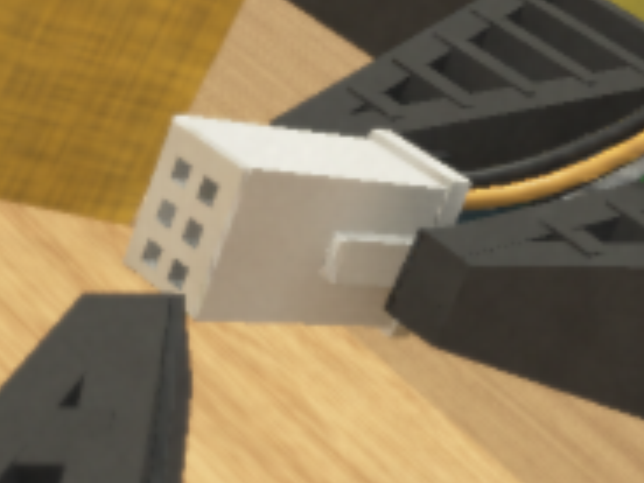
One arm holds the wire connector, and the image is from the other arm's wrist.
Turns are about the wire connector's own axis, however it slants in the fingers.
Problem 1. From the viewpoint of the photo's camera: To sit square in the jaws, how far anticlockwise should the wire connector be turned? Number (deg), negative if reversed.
-4.1
